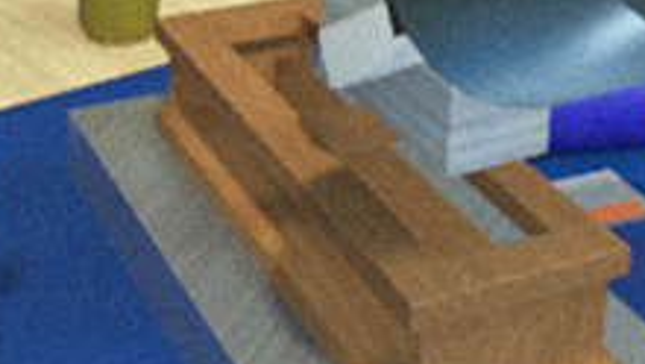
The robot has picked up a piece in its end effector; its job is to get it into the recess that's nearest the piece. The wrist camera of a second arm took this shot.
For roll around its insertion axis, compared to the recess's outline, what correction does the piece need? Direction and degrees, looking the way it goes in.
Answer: Clockwise 2°
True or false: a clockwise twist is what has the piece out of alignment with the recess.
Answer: False
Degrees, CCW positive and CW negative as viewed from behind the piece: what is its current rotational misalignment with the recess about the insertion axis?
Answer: 2°
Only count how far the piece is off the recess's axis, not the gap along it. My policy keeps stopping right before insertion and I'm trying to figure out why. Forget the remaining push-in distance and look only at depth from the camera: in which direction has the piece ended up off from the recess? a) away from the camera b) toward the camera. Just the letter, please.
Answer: b
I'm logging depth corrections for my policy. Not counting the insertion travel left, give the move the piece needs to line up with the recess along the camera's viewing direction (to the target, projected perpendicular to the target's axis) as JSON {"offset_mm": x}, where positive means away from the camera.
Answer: {"offset_mm": 2.6}
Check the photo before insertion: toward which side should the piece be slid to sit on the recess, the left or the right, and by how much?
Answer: The right, 1.0 mm
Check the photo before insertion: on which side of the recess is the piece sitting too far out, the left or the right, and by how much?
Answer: The left, 1.0 mm
